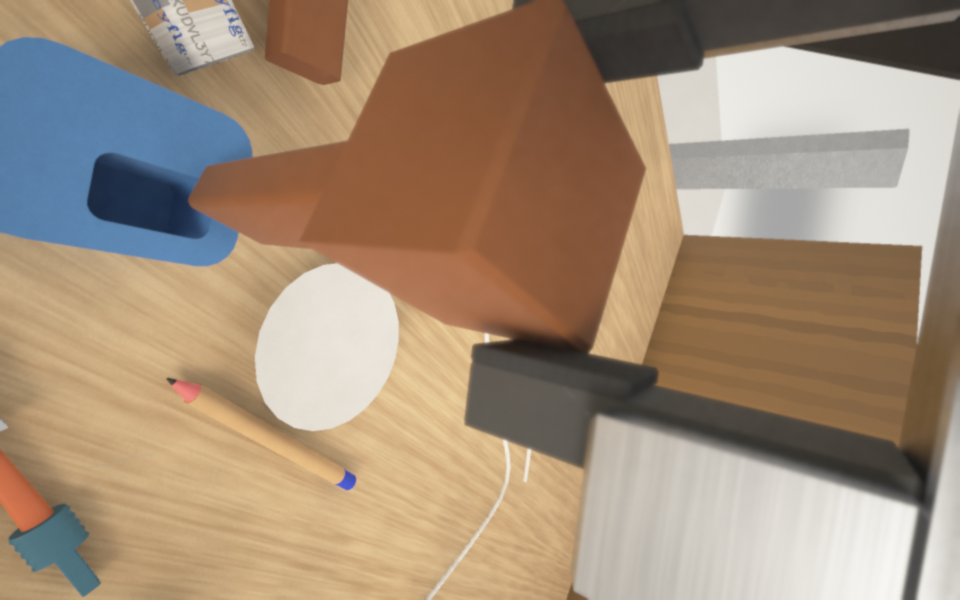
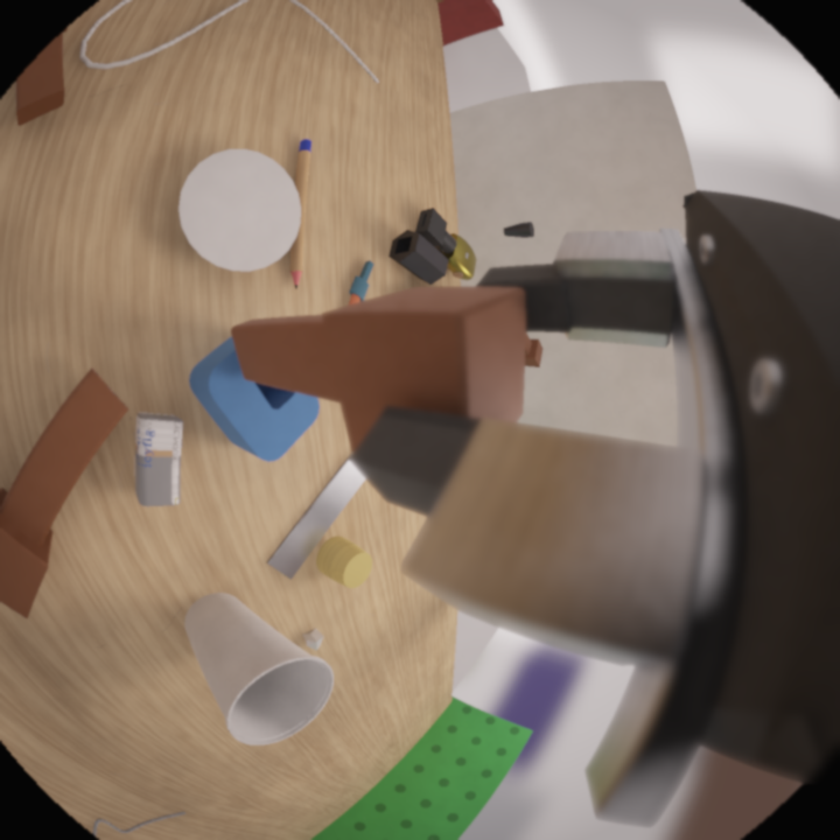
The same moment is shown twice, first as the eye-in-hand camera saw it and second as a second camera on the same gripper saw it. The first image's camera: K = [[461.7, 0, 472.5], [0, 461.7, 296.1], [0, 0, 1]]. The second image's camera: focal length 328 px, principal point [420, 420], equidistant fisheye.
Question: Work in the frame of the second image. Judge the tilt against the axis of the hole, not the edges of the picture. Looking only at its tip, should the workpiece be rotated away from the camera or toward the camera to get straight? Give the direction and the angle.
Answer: Away from the camera, 2°

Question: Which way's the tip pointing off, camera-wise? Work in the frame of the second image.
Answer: Toward the camera.

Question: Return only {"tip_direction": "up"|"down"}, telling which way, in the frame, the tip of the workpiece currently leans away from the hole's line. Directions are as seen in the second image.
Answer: {"tip_direction": "up"}

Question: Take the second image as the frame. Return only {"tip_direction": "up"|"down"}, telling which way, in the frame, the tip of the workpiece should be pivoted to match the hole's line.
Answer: {"tip_direction": "down"}

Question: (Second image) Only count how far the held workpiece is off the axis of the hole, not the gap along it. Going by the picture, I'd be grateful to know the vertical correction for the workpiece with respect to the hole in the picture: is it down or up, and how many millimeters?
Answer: Down, 11.4 mm

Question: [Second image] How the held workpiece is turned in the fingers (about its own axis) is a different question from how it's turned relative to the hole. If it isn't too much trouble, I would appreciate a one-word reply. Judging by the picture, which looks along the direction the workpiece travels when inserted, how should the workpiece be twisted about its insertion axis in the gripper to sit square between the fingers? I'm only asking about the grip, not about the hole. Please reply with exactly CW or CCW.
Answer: CCW

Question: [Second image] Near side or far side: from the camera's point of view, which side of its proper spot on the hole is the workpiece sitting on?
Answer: Near side

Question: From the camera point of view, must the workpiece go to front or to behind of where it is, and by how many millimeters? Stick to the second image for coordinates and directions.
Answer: To behind, 12.7 mm

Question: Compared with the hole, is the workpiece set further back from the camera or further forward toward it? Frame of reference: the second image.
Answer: Further forward

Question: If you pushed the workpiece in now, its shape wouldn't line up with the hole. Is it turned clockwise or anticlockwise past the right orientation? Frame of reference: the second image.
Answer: It's turned clockwise past it.

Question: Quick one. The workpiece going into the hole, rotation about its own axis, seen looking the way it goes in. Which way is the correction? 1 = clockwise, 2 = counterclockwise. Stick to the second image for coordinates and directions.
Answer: 2
